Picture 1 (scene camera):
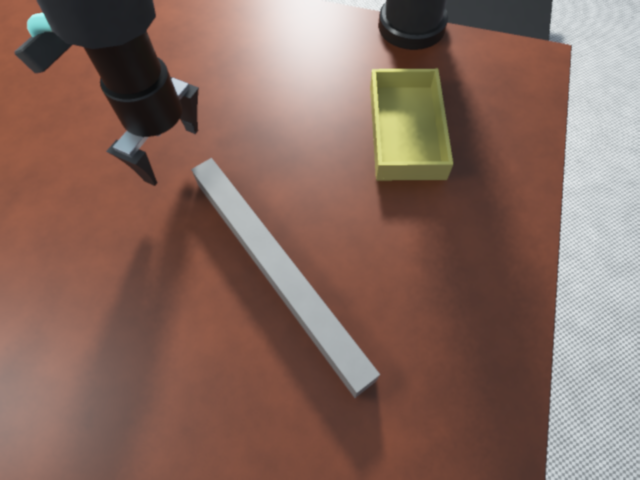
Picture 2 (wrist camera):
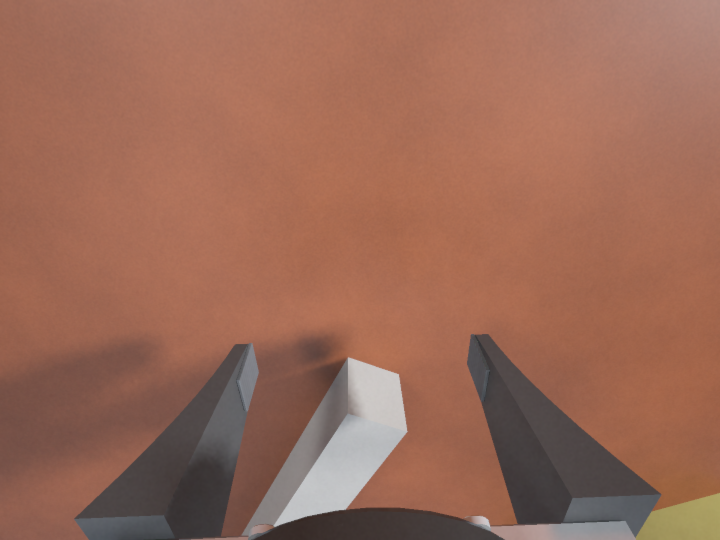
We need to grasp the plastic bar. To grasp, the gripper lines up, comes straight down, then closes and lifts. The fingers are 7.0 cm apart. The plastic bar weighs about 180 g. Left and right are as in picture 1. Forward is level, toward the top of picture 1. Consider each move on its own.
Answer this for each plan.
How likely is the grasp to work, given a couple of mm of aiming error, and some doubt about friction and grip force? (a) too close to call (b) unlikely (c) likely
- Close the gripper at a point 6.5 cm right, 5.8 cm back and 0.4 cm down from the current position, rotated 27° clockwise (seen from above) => c
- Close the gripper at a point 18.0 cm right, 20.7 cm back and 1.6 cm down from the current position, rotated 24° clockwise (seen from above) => c
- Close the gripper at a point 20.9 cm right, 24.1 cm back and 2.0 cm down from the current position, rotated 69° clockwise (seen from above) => b
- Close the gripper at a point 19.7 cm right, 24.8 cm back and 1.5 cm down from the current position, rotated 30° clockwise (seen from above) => b
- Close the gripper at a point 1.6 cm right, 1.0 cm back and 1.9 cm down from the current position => b
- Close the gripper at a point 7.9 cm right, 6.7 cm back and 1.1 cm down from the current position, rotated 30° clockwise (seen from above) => c
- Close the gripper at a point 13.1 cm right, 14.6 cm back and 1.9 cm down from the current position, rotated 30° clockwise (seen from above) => c
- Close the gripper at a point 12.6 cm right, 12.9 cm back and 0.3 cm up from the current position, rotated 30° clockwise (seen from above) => b
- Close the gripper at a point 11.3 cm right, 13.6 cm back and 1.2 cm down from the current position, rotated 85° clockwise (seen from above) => b
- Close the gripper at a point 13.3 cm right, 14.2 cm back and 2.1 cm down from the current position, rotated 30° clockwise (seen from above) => c
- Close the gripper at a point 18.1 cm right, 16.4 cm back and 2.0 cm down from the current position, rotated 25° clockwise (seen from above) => b
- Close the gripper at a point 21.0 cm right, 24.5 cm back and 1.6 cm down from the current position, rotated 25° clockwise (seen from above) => b
